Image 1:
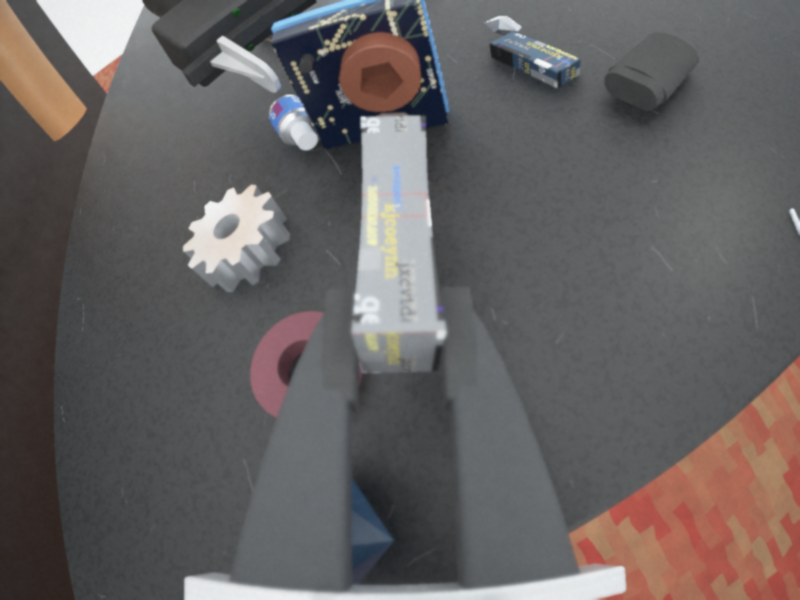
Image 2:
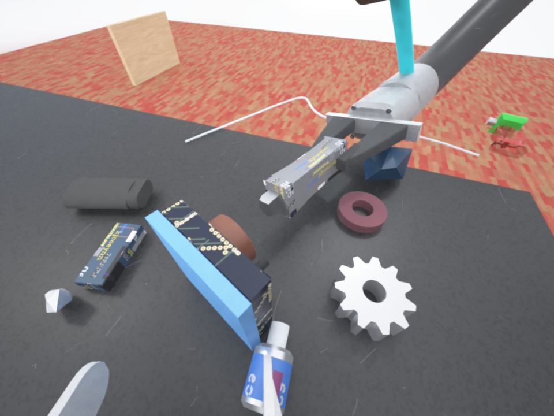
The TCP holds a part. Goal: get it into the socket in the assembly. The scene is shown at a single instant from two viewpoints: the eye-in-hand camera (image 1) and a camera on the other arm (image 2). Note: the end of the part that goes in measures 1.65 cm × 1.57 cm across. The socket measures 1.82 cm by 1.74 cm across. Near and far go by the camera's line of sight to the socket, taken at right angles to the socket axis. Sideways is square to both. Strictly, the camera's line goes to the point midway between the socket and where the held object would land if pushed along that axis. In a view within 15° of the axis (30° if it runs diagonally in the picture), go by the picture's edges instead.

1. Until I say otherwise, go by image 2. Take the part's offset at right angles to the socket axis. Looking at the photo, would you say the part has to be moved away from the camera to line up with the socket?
No
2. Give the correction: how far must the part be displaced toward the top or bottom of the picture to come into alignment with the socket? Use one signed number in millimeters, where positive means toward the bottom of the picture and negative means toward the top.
+2.1 mm
